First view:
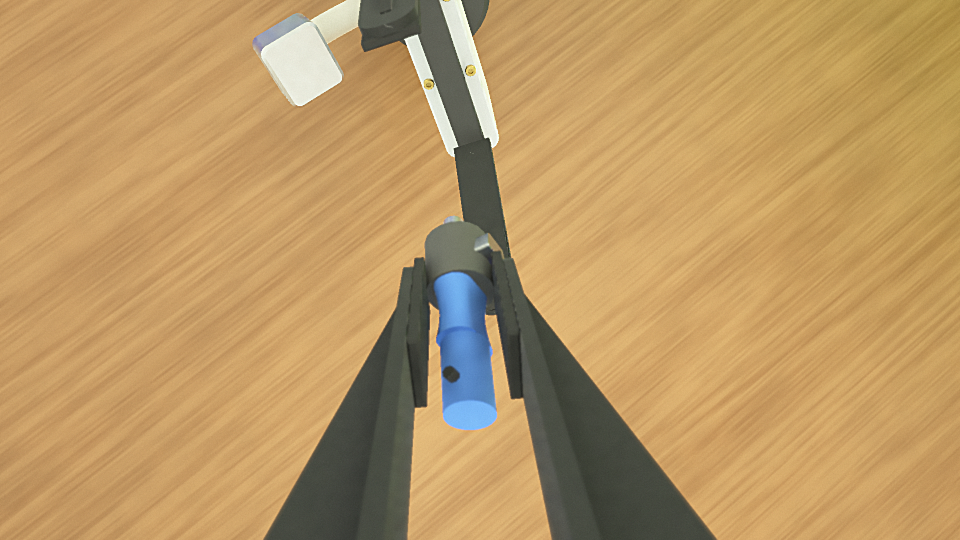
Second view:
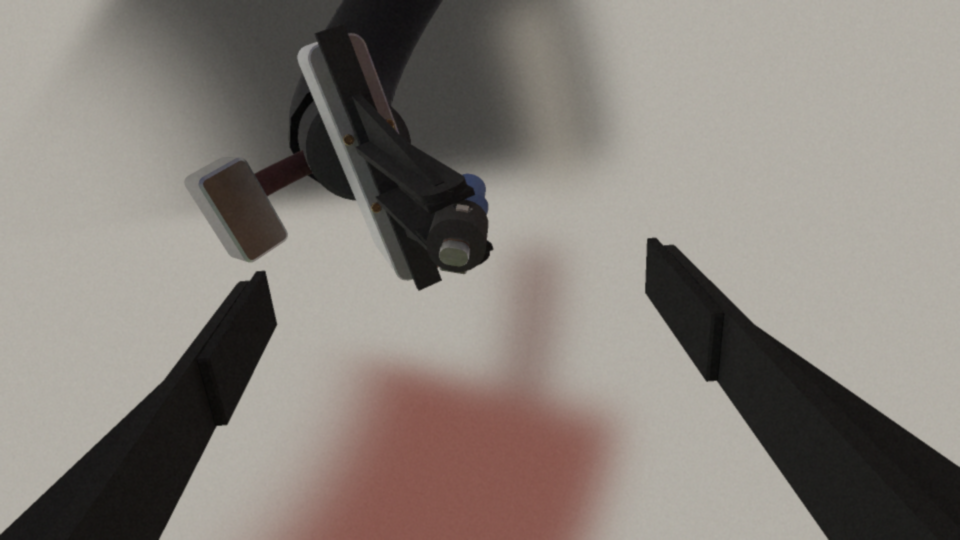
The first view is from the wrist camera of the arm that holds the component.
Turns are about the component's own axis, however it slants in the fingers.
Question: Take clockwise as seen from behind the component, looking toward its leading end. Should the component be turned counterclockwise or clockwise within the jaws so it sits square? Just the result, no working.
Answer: clockwise
